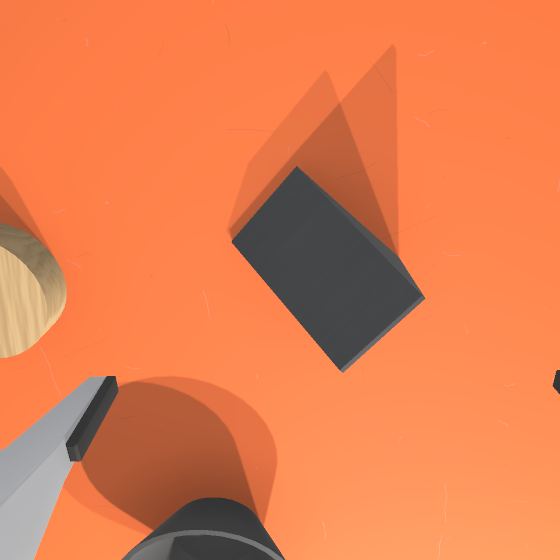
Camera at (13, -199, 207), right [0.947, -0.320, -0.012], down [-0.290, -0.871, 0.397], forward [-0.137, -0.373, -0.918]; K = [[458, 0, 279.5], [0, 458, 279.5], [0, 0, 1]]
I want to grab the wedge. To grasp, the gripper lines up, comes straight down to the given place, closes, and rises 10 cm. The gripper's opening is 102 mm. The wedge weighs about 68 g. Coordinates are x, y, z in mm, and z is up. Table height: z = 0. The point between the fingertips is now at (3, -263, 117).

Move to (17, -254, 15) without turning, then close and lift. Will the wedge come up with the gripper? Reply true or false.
false
